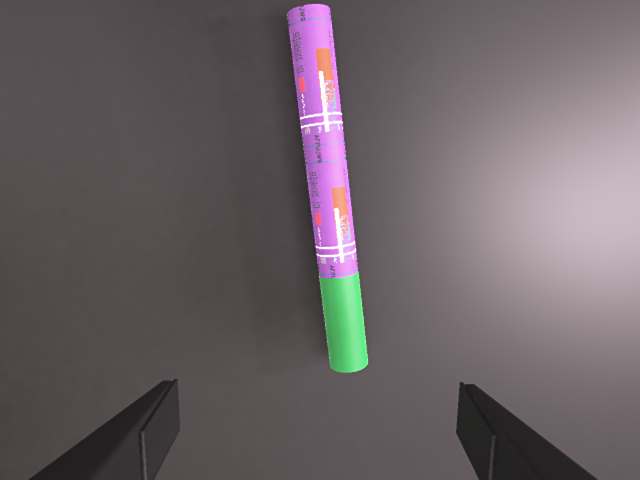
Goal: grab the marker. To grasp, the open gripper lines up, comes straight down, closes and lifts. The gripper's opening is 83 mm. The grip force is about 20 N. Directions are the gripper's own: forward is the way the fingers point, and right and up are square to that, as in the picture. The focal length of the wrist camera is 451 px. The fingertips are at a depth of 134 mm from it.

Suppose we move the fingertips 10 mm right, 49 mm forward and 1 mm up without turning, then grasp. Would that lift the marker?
No.

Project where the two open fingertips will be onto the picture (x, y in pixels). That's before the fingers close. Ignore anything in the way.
(241, 338) and (446, 341)

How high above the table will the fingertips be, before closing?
15 mm

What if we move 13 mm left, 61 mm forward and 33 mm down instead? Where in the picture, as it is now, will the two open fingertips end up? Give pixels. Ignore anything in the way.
(194, 398) and (381, 400)

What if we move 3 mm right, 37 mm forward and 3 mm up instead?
(218, 344) and (437, 347)
